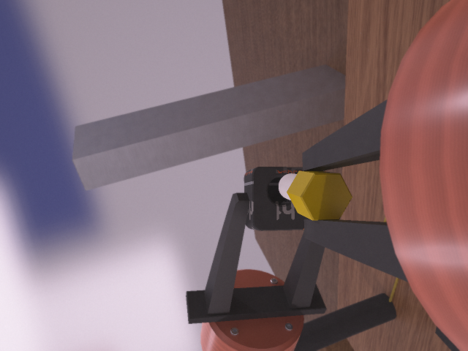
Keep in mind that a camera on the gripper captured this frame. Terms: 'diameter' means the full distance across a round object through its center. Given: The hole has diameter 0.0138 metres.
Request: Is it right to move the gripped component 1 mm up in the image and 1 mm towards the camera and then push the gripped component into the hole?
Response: No. That move goes the wrong way. Swing the gripped component's back end 7.3° up in the image and 6.1° away from the camera, pivoting on its tip. Shift the gripped component 1 mm down in the image and 1 mm towards the camera. Then guide it straight in.
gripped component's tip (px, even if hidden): (290, 186)
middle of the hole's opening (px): (281, 190)
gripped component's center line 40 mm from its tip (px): (322, 195)
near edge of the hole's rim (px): (268, 192)
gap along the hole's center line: 8 mm
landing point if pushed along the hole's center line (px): (284, 187)
